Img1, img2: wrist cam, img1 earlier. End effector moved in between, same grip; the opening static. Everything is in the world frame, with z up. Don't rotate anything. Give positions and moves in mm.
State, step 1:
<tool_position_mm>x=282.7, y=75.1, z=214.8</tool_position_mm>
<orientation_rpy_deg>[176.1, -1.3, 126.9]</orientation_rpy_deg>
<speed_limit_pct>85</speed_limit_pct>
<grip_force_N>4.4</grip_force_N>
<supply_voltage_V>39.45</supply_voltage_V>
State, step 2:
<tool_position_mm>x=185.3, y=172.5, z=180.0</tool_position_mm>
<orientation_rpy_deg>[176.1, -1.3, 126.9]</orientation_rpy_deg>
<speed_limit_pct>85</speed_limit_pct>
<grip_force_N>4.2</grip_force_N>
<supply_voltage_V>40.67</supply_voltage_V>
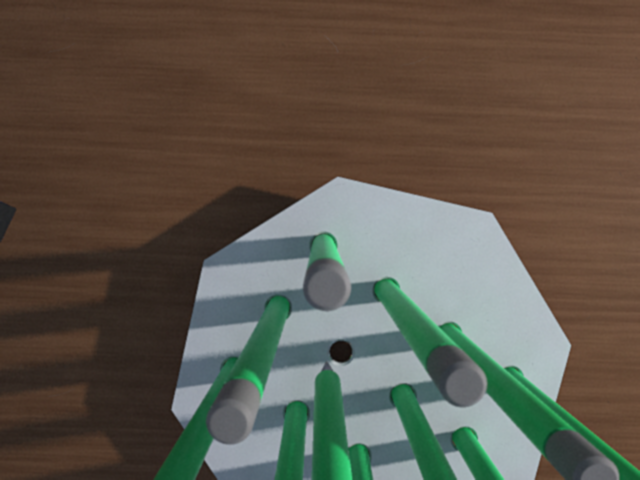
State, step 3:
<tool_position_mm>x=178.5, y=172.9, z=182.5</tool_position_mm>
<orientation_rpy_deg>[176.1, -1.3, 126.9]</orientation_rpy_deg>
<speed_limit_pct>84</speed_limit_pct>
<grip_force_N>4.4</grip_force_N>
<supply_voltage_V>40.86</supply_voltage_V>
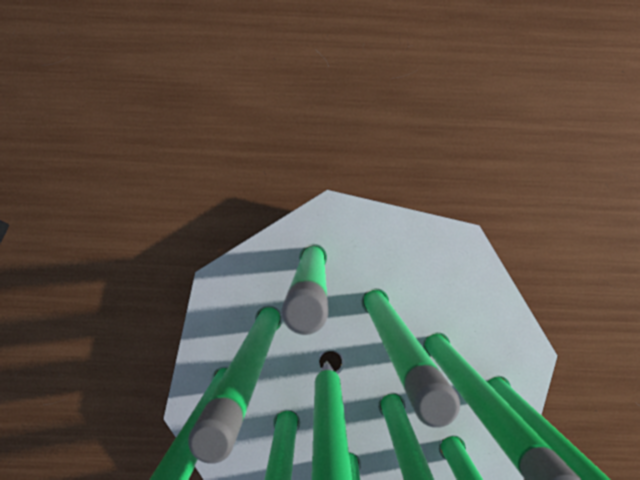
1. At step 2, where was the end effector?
x=185.3, y=172.5, z=180.0
